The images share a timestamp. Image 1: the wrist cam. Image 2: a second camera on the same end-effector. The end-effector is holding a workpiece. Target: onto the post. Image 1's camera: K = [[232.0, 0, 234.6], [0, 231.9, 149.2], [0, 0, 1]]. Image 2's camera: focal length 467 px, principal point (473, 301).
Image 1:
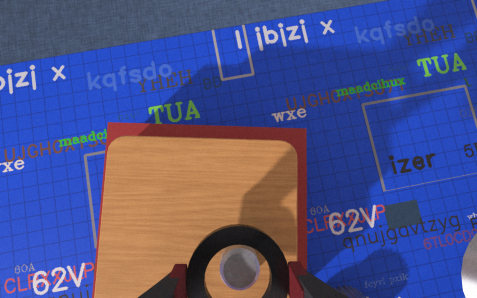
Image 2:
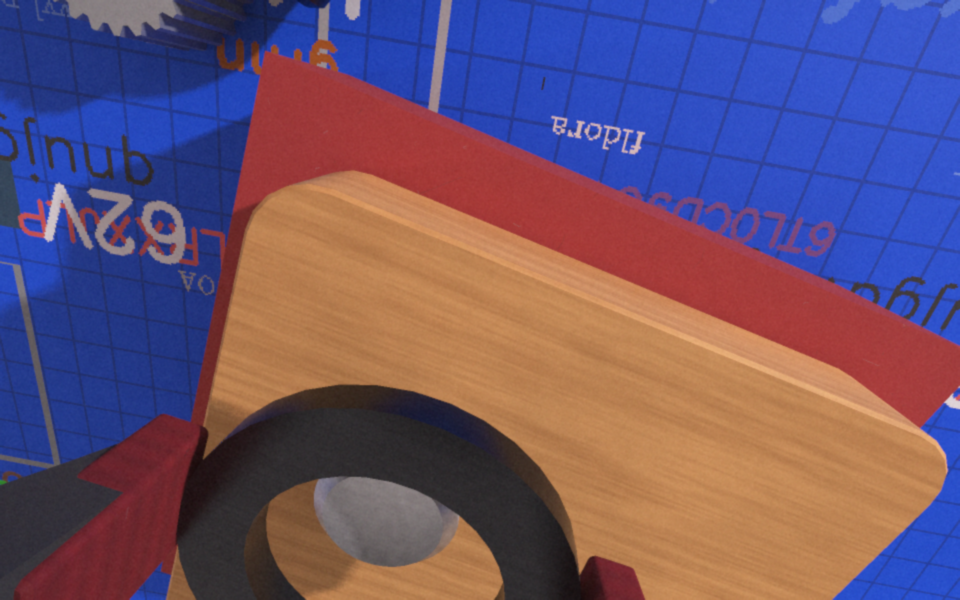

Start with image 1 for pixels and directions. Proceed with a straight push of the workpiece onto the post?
Not yet. Tilt the workpiece's rear end 2 deg to the left, pivoting on its leading end. Then push it straight on.
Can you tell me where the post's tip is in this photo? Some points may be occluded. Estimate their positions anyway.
(239, 270)
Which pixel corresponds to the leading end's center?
(237, 275)
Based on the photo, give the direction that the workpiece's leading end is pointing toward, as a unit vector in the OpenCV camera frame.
[-0.06, 0.10, 0.99]
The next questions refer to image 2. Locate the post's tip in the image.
(382, 522)
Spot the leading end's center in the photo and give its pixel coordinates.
(383, 549)
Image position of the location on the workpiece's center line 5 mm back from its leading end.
(371, 584)
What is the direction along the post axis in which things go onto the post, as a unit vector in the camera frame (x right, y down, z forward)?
[0.08, -0.36, 0.93]
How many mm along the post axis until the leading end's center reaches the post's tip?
4 mm
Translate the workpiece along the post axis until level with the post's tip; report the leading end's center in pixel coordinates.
(391, 522)
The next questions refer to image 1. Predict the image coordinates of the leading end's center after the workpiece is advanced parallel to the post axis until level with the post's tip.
(237, 271)
